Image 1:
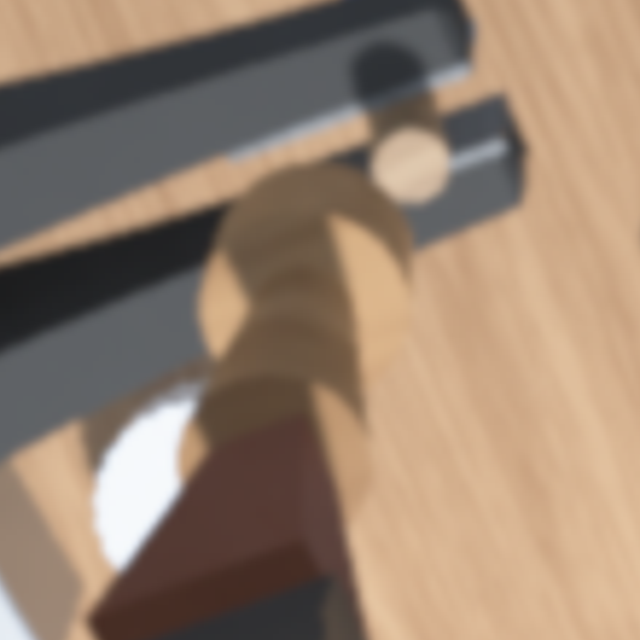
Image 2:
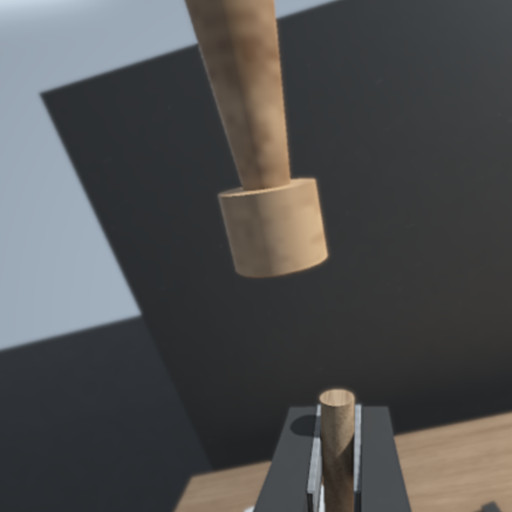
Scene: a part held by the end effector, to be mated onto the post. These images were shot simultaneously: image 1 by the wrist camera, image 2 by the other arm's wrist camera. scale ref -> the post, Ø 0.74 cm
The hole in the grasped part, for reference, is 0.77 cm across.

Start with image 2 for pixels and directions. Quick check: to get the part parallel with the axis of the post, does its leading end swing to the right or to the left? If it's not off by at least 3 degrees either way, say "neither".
left

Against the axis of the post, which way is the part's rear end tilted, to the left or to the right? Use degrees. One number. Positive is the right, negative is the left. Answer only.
-8

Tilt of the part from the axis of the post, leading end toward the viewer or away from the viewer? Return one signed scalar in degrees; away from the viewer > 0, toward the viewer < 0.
2

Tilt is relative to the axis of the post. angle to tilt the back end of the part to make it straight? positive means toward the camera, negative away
-2°

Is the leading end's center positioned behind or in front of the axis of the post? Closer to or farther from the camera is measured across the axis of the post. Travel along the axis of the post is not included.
in front

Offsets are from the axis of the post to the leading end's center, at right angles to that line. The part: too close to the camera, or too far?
Too close
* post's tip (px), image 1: (411, 166)
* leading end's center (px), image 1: (316, 254)
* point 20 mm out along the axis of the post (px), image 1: (426, 253)
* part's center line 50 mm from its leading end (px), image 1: (263, 513)
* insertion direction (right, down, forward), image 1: [-0.02, -0.46, 0.89]
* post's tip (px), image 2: (337, 397)
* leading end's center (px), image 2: (282, 263)
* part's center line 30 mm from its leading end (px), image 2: (245, 77)
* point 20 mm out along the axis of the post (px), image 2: (335, 309)
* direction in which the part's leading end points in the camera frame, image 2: [0.13, 0.92, 0.38]
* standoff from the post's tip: 0.0310 m
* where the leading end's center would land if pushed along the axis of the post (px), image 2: (291, 414)
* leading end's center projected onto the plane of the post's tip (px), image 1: (306, 117)

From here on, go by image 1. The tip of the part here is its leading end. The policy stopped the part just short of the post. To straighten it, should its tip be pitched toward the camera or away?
Its tip should be pitched toward the camera.

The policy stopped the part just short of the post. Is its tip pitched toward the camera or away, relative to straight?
Its tip is pitched away from the camera.
